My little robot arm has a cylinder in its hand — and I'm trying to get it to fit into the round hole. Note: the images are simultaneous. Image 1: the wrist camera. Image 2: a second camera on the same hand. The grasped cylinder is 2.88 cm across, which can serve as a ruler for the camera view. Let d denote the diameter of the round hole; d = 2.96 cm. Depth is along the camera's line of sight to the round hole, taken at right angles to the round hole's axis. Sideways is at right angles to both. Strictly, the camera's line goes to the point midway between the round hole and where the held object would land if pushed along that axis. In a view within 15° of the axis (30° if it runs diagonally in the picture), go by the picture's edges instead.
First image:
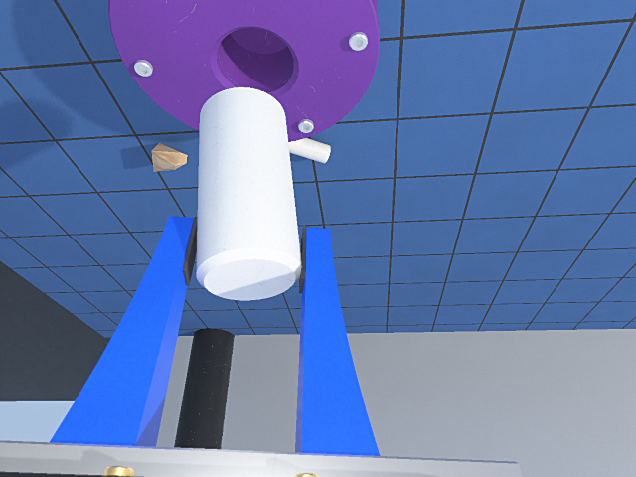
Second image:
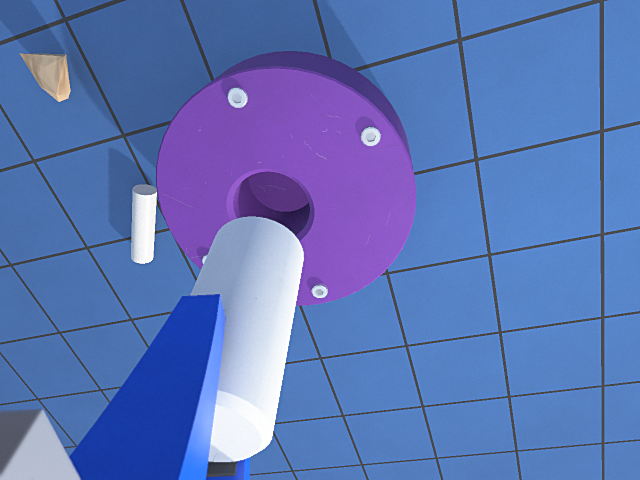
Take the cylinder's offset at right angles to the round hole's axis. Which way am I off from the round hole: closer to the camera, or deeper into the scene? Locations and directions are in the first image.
Closer to the camera.

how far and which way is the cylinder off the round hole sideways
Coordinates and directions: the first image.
1.5 mm left

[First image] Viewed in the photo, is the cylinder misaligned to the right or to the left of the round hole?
Left

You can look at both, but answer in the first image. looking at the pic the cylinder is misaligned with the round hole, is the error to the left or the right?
to the left

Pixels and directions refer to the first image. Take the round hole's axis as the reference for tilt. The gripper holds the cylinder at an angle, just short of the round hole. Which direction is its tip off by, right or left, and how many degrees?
Left, 8 degrees
